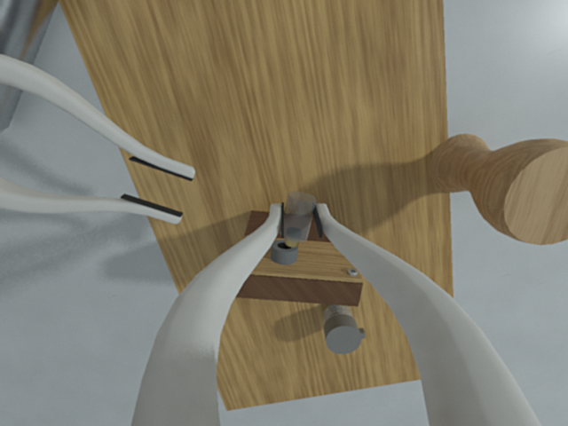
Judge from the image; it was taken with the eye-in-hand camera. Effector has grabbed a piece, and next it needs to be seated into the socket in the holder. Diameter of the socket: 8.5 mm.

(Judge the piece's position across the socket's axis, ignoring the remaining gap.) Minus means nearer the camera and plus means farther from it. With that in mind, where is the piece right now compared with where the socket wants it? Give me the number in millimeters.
-18.4 mm
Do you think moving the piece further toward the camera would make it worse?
Yes
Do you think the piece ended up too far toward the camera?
Yes
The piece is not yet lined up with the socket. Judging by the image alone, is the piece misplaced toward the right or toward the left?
Toward the right
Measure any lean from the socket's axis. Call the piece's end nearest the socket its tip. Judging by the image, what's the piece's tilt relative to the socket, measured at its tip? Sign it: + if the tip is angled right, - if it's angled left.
-5.7°
